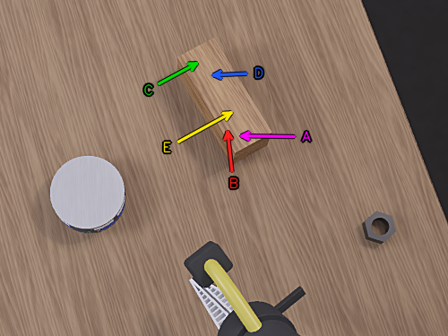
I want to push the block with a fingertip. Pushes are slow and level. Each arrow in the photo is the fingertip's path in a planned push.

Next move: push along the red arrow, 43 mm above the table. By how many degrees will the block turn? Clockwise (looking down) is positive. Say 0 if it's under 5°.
-11
